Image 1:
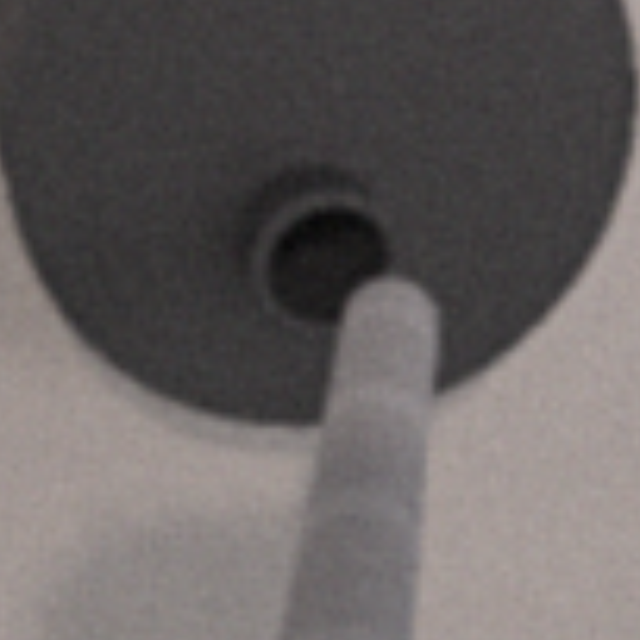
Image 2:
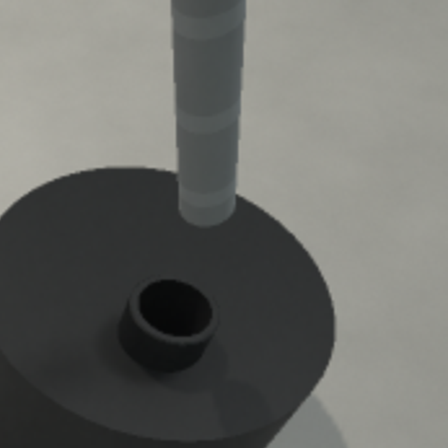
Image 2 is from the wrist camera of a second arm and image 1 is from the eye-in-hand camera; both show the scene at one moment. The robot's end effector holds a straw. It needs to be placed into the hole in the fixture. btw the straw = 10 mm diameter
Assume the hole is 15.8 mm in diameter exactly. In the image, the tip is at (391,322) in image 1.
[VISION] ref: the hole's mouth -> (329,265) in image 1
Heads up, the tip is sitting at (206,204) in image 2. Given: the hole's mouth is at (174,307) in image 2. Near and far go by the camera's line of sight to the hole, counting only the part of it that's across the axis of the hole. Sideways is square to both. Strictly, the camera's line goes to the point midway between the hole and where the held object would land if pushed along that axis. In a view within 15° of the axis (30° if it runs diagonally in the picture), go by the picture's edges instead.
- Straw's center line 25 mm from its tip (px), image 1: (376,427)
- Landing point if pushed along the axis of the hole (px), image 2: (165,294)
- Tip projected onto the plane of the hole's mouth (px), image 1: (328,236)
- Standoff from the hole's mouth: 27.5 mm
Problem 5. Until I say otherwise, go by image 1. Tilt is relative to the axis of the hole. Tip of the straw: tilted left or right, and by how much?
Right by 19.5°
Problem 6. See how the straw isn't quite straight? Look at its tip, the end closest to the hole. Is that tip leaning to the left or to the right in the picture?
Right
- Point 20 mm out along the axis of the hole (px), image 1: (373,328)
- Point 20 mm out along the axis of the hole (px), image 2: (204,245)
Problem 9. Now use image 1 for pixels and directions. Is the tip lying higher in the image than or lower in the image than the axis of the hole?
Higher
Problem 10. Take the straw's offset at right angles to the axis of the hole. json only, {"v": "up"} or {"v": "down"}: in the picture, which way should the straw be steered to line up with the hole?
{"v": "down"}
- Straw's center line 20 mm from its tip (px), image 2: (207,134)
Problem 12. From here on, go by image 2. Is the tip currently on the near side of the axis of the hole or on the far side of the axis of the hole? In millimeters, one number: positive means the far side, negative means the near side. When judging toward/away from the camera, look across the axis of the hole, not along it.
2.6
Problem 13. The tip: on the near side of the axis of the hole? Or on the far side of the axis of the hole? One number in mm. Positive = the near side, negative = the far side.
-2.6
